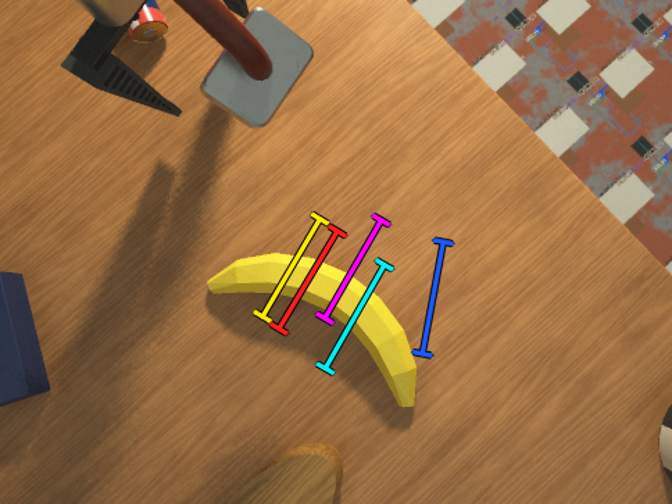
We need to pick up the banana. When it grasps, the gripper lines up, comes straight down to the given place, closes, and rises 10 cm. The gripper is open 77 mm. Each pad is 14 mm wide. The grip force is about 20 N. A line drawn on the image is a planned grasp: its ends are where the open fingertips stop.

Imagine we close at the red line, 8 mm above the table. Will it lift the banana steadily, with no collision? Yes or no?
Yes
